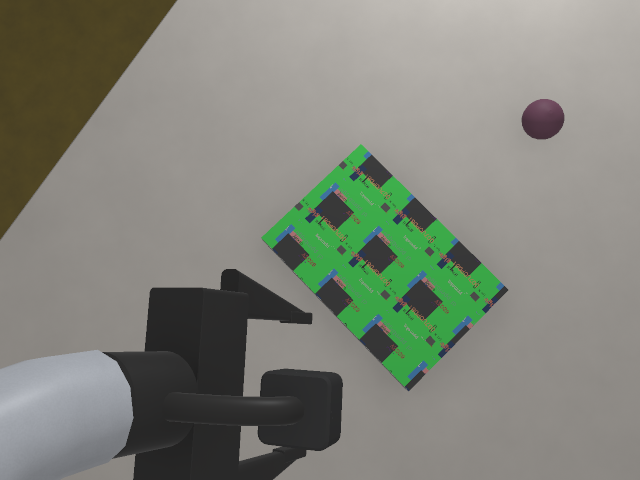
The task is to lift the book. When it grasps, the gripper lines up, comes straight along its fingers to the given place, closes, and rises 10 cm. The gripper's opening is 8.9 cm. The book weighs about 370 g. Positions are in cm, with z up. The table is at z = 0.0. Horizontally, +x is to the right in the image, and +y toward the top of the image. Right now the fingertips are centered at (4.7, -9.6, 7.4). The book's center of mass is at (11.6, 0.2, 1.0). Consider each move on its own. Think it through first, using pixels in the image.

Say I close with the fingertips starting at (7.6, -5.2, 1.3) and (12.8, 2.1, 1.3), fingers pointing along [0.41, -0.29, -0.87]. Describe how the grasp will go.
Open fingertips: (339, 325) and (396, 244)
Their height above the table: 1.3 cm
Way in: a finger hits the book at (393, 230).
Answer: A finger hits the book on the way in.

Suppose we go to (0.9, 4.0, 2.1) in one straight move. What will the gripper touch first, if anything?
Path of the gripper's tip: (303, 382) to (264, 221)
Height above the table: 7.4 cm to 2.1 cm
Nothing is in the way.
Answer: Nothing
